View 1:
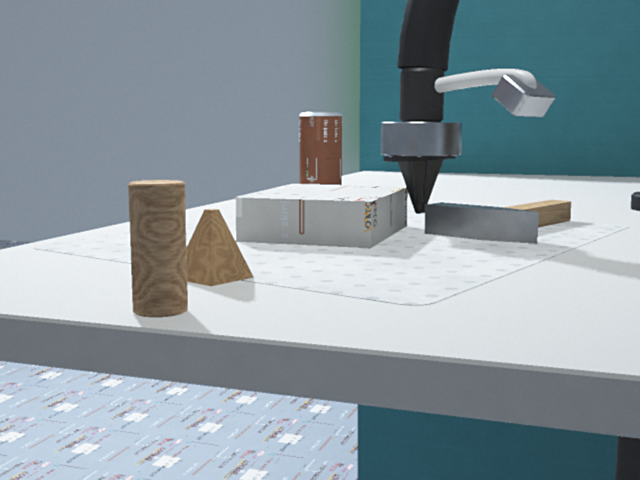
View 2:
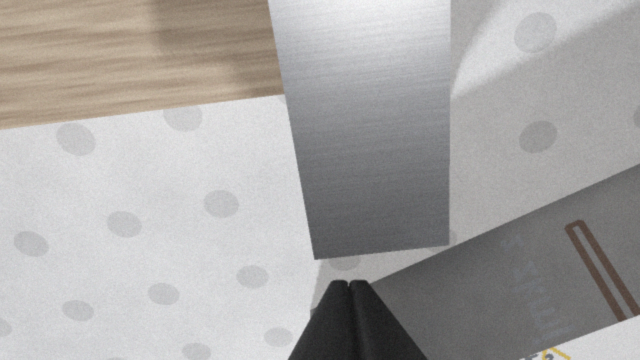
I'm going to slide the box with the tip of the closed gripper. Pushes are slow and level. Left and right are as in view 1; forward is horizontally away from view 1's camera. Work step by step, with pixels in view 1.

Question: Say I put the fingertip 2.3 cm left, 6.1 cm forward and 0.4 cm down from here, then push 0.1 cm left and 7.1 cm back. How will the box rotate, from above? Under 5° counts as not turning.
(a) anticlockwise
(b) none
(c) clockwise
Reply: Center of mass: [327, 212]
Path: [392, 210] to [397, 218]
Looking along the push, its line passes 7.1 cm left of the center of mass.
Pushing on the left turns it clockwise.
Answer: c
